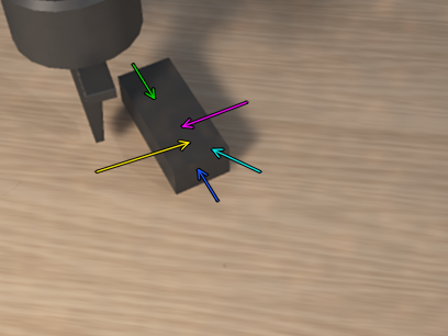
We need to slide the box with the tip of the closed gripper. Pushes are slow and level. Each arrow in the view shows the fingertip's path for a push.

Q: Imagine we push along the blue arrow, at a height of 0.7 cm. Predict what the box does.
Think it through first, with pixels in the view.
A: The push goes from [217, 200] to [198, 169].
In the view, it goes mostly up.
The center of mass is at [172, 122]. Projected to the push's height, it's at [172, 127].
The push's line passes through the center of mass.
Pushing up, through the center of mass, slides it with almost no turn.
Answer: It slides along with almost no turn.
